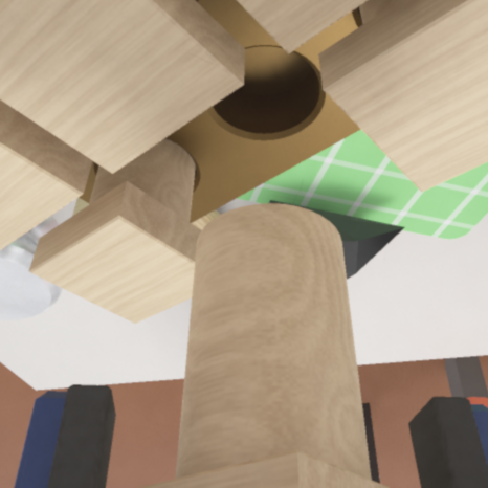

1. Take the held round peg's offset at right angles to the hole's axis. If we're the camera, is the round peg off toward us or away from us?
toward us

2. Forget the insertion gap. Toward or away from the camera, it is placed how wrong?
Too much toward the camera

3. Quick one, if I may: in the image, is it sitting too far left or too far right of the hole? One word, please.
right

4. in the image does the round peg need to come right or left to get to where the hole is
left
